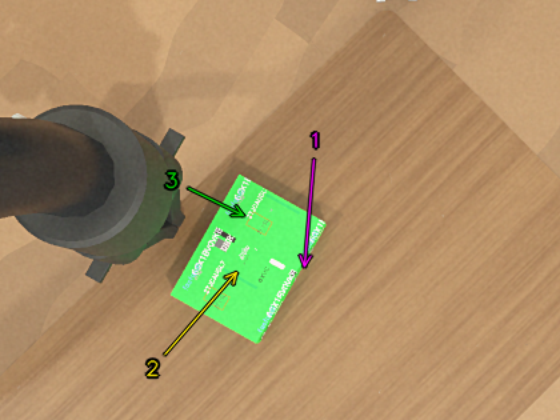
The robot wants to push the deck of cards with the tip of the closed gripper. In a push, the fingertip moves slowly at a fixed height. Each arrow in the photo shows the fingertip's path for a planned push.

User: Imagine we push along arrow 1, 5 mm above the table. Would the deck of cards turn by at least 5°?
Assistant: Yes.
